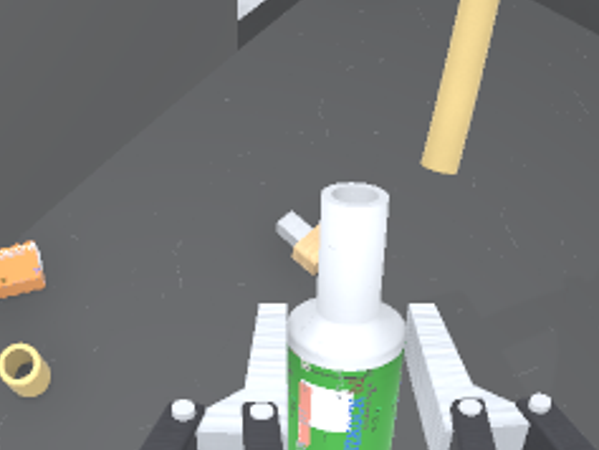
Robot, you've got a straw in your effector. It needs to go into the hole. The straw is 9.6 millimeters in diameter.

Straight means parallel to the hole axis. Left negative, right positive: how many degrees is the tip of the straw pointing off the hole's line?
-9°
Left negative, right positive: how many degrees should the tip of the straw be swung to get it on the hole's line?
9°
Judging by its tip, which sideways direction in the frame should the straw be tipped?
Right
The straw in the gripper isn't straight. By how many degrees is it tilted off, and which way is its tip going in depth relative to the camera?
7°, tip toward the camera
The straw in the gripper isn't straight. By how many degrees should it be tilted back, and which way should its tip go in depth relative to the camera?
7°, tip away from the camera
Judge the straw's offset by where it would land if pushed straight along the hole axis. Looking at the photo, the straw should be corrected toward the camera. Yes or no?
Yes
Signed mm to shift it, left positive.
19.8 mm
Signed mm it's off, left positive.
-19.8 mm
